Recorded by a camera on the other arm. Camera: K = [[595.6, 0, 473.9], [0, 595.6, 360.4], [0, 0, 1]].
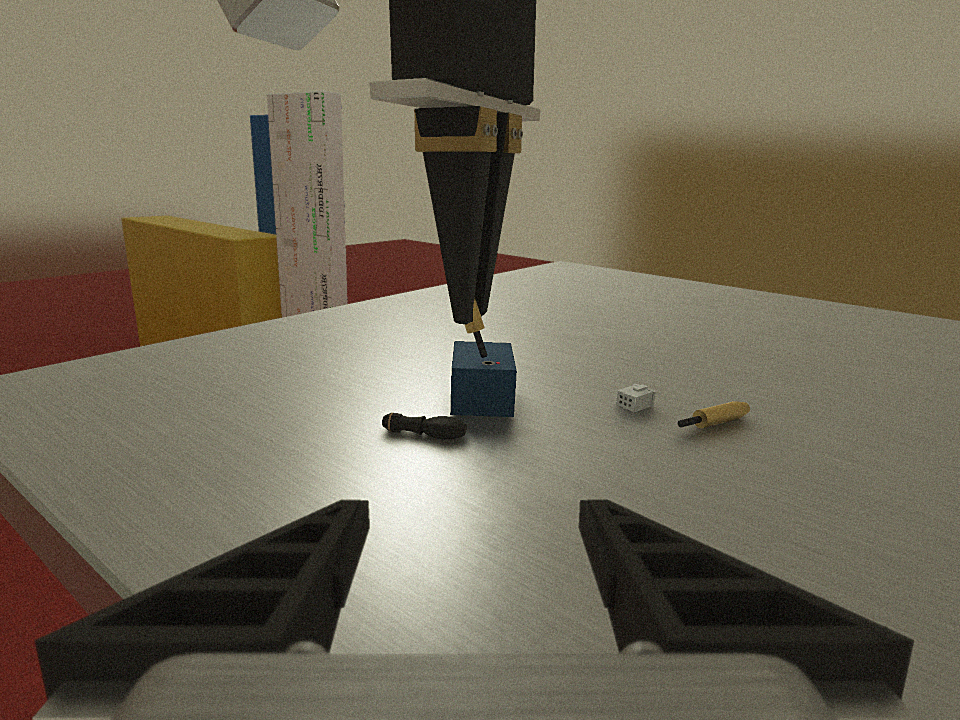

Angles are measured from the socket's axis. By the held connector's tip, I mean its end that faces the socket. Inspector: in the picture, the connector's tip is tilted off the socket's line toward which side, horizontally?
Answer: Right

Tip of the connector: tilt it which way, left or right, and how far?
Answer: 20° to the left

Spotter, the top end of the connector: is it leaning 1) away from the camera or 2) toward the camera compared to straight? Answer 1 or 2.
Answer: 1

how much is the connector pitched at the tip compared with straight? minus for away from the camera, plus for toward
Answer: +8°

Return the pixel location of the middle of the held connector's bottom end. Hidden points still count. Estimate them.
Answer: [484, 357]

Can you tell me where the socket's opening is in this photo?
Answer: [488, 363]

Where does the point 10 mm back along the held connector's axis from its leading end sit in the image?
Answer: [478, 338]

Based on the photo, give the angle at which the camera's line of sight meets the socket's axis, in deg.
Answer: 71°

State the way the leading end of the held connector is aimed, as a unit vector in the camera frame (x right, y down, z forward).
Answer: [0.31, 0.94, 0.17]

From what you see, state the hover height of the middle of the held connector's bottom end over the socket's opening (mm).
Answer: 3.1 mm

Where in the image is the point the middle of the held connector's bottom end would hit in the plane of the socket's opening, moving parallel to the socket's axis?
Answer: [484, 362]

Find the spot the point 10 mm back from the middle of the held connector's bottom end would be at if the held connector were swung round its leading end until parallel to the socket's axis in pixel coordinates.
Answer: [485, 337]
